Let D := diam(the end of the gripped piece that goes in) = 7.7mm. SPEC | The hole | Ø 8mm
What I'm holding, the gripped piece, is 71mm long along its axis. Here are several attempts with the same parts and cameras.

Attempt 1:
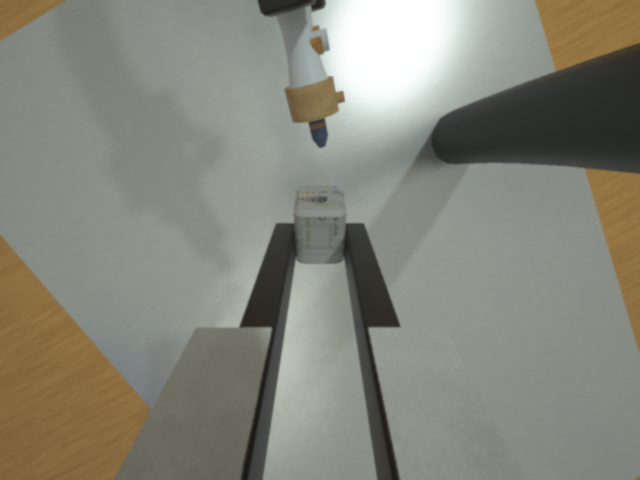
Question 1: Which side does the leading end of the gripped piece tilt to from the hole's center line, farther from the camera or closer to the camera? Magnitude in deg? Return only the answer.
Closer, 1 degree
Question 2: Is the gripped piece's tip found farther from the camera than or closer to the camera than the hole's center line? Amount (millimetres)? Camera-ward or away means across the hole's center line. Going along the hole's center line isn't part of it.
Farther, 11 mm
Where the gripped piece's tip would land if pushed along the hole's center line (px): [321, 189]
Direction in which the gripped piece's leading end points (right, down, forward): [0.21, 0.81, 0.55]
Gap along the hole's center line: 22 mm

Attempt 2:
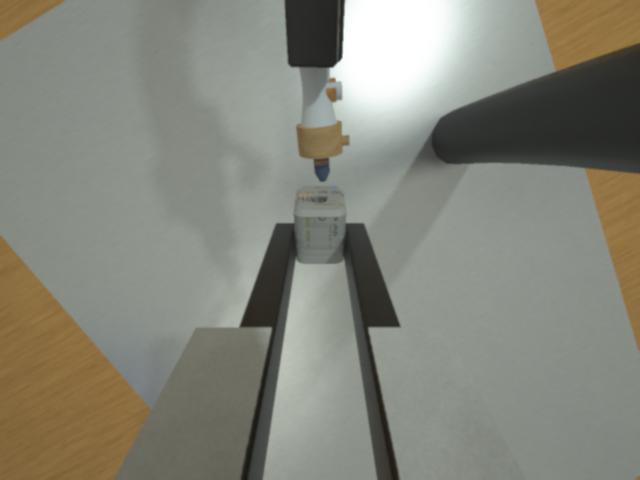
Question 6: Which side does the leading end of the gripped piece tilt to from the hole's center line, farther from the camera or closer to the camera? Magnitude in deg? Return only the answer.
Closer, 4 degrees
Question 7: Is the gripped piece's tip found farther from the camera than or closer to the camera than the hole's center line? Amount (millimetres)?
Farther, 11 mm
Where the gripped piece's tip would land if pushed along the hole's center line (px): [322, 189]
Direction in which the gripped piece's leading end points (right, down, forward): [0.07, 0.85, 0.51]
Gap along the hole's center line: 5 mm

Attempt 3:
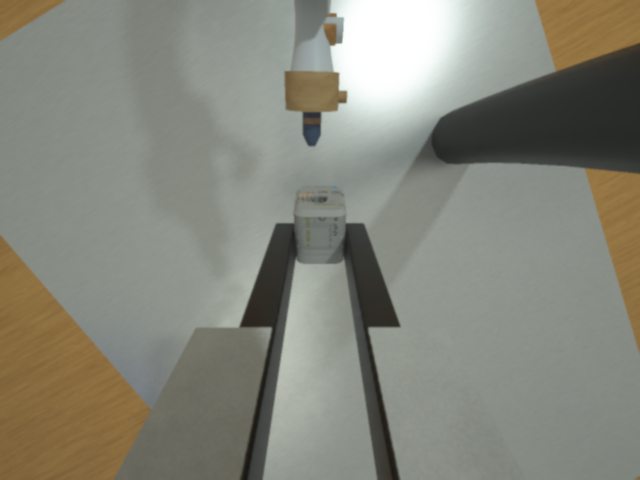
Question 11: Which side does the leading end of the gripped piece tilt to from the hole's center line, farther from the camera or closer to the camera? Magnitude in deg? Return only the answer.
Closer, 7 degrees
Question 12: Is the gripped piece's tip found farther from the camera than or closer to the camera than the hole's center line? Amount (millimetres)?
Closer, 2 mm
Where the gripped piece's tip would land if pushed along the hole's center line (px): [312, 200]
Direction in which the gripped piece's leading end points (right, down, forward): [-0.02, 0.88, 0.48]
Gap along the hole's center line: 26 mm

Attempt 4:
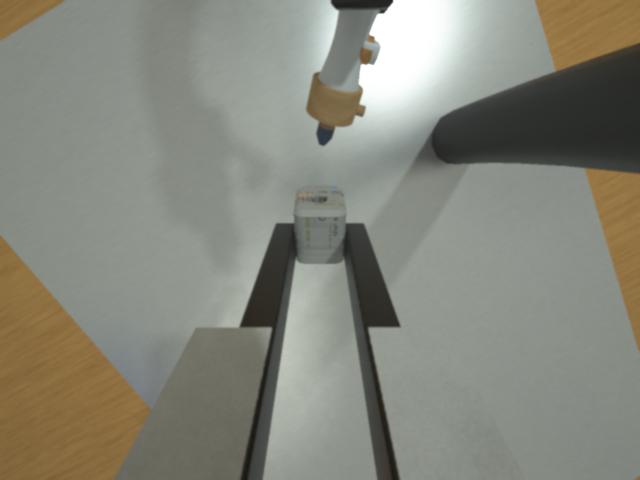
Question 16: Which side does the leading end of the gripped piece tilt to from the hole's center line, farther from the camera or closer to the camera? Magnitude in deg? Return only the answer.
Farther, 11 degrees
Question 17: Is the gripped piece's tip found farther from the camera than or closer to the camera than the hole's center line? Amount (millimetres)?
Farther, 10 mm
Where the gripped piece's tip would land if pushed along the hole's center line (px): [321, 190]
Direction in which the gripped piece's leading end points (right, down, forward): [-0.24, 0.67, 0.70]
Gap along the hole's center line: 23 mm

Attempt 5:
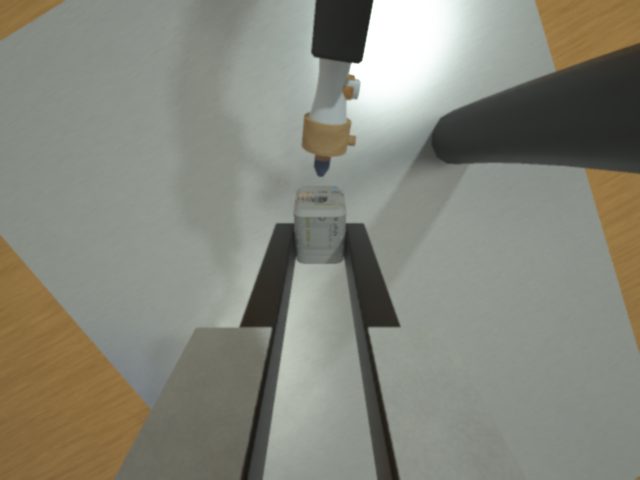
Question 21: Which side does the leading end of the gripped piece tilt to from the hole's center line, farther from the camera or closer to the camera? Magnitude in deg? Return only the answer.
Farther, 2 degrees
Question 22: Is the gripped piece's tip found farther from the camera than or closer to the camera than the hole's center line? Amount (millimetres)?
Farther, 10 mm
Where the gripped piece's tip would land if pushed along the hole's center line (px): [320, 190]
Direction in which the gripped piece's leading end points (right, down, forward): [-0.12, 0.79, 0.61]
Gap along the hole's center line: 8 mm

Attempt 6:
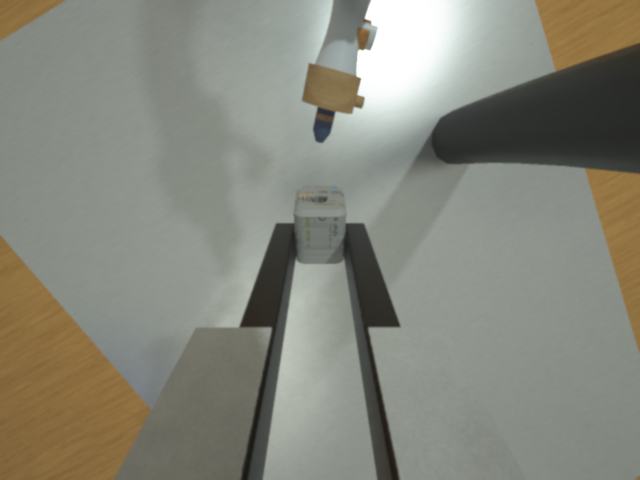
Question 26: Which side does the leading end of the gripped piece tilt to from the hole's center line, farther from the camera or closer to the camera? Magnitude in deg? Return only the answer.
Closer, 6 degrees
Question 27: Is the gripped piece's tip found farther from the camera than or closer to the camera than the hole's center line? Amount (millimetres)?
0 mm
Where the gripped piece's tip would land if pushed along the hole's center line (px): [319, 199]
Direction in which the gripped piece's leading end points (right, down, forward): [-0.23, 0.85, 0.48]
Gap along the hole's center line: 27 mm

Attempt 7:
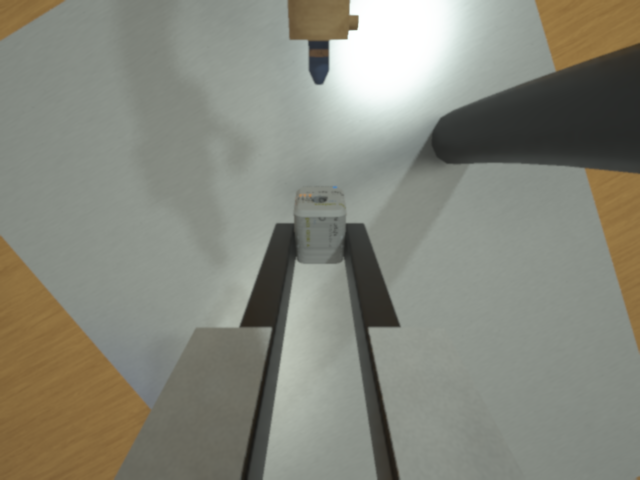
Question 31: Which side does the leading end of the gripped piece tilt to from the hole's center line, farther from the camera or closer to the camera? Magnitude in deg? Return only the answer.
0 degrees
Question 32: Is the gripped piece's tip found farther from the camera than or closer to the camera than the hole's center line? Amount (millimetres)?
0 mm
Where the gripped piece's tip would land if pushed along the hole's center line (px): [319, 199]
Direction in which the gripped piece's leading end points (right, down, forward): [0.00, 0.81, 0.58]
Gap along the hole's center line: 49 mm
